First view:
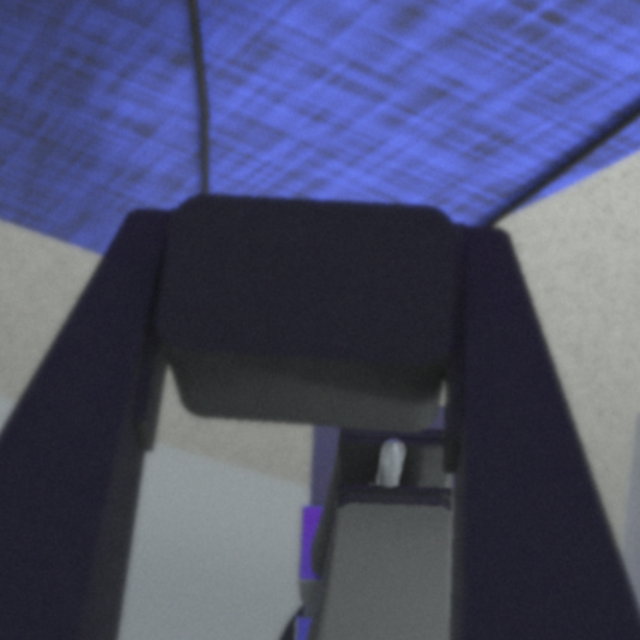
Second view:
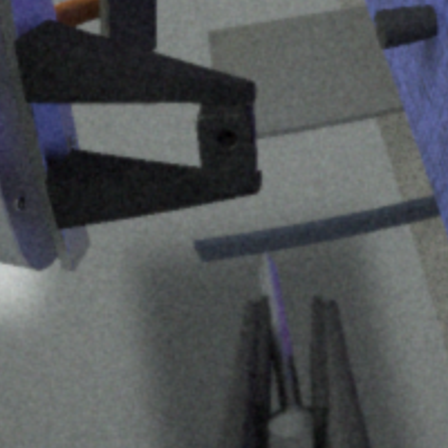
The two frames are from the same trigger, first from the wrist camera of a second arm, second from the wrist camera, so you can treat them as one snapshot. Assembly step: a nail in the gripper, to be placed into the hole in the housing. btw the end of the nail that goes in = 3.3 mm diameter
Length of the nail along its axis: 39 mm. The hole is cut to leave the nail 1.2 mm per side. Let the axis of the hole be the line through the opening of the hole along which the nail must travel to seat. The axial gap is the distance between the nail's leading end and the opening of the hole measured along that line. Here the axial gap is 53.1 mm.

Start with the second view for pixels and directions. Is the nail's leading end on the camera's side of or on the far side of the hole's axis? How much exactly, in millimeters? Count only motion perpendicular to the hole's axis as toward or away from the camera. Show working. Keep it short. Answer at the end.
The second view: tip at [265, 252], hole at [227, 139]
The first view: tip at [395, 441], hole at [366, 351]
Let g be the gap along the axis, d the offset away from the second view's camera, and s the offset to the right in the second view
s ≈ 10.4 mm
In the second view it looks 21.0 mm out along the axis: 0.49 g + 0.87 d - 0.06 s = 21.0
In the first view it looks 4.4 mm across the axis (right is positive): -1.0 d - 0.1 s = 4.4
Solving: g = 53.8 mm, d = -5.4 mm
Answer: 5.4 mm to the camera's side
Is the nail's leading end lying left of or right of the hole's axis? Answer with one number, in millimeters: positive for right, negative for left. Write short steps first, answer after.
Tip at [265, 252], hole at [227, 139]
Gap along the axis ≈ 53.1 mm
Pushed straight in, it lands at [266, 124]
Its miss has a component of 38.1 px right
Scale that way ≈ 3.67 px/mm
Offset = 38.1 / 3.67 = 10.4 mm
Answer: 10.4
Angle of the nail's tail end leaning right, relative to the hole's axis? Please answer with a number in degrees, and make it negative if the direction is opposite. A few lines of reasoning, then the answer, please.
Tip at [265, 252]
30 mm back along its center line: [285, 375]
If it were straight, that would be at [265, 374]
The difference has a component of 20.7 px right
At about 6.62 px/mm, that's 20.7 / 6.62 = 3.1 mm
Its tail end leans asin(3.1 / 30) = 6° that way, so its tip points left
Answer: 6
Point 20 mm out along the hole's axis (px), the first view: [363, 426]
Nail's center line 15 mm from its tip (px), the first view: [390, 466]
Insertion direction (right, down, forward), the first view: [-0.06, -0.43, -0.90]
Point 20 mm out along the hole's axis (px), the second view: [221, 178]
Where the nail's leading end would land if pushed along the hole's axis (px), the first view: [413, 254]
